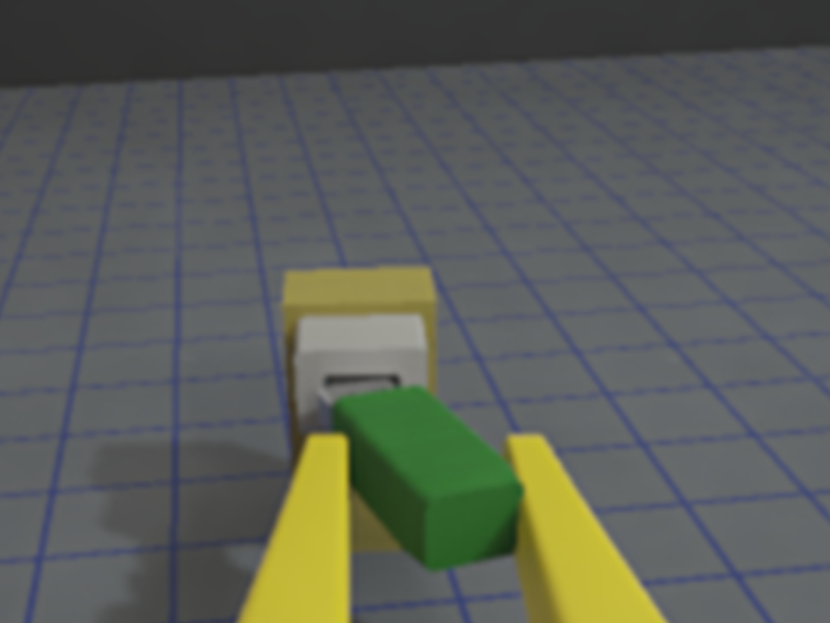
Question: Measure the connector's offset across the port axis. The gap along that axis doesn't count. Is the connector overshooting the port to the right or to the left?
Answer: left

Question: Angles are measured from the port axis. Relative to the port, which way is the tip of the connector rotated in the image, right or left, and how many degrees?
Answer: Left, 21 degrees
